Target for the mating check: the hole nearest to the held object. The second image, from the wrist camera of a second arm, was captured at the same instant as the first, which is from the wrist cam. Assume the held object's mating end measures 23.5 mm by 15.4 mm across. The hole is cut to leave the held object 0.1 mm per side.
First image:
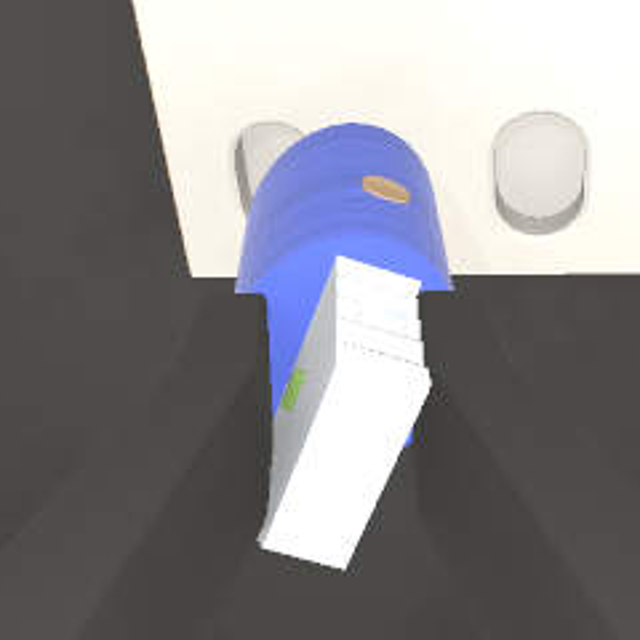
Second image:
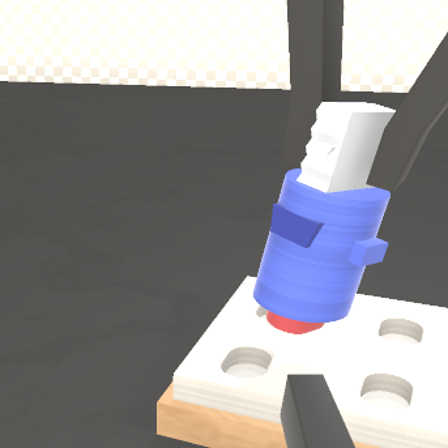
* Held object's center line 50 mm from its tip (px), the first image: (340, 367)
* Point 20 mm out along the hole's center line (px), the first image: (253, 239)
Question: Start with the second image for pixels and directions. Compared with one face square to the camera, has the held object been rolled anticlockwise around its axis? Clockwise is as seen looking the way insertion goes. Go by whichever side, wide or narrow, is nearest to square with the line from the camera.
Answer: No
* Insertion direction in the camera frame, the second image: [0.00, 0.90, 0.44]
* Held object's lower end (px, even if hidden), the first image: (339, 211)
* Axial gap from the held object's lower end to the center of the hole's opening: 17 mm
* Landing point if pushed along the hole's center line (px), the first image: (354, 168)
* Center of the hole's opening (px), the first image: (277, 186)
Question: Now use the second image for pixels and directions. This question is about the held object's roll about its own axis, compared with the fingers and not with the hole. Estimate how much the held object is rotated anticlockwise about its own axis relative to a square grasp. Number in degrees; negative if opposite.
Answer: -20
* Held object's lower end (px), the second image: (294, 321)
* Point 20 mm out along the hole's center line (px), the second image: (250, 308)
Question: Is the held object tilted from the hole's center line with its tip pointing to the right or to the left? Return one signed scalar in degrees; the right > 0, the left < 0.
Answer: -10
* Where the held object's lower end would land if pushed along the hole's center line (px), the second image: (290, 364)
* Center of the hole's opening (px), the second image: (246, 359)
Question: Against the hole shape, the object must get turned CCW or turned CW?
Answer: CCW
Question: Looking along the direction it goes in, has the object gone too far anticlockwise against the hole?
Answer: No
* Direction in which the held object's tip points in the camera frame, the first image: [0.01, -0.53, 0.85]
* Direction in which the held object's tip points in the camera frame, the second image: [-0.17, 0.88, 0.44]
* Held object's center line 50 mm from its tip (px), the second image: (339, 180)
